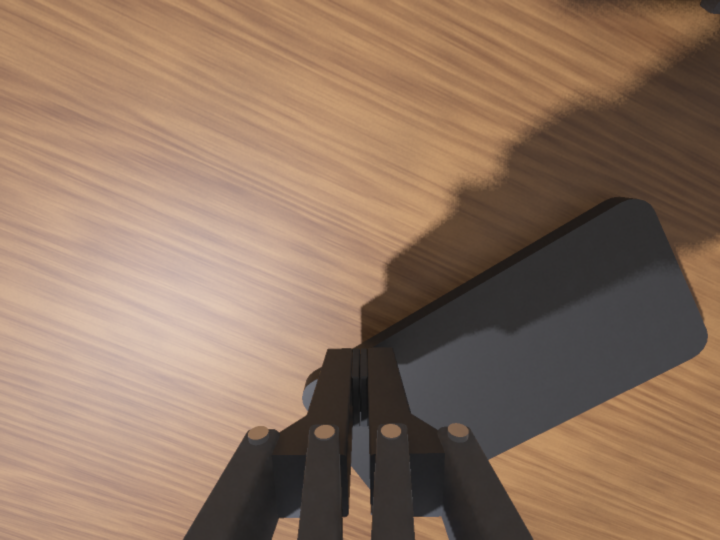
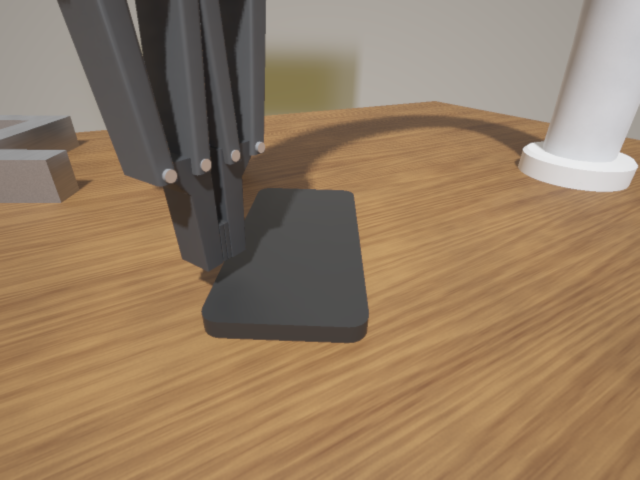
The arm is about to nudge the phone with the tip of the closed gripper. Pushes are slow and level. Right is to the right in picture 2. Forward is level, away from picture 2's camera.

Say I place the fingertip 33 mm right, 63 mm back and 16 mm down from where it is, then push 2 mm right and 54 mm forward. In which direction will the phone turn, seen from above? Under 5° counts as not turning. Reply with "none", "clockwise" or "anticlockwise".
none
